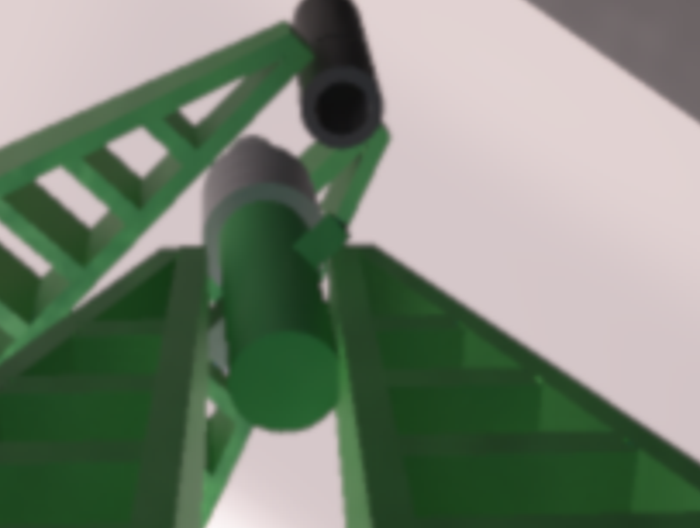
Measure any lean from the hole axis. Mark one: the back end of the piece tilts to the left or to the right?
right

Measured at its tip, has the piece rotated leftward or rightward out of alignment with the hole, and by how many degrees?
Leftward, 3°

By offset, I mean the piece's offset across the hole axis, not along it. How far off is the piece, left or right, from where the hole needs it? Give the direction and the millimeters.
11.2 mm left

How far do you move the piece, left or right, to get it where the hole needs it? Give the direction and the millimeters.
11.2 mm right

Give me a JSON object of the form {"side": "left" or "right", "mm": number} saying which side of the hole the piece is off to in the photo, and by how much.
{"side": "left", "mm": 11.2}

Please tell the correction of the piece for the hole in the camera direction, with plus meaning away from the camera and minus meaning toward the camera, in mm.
-1.9 mm
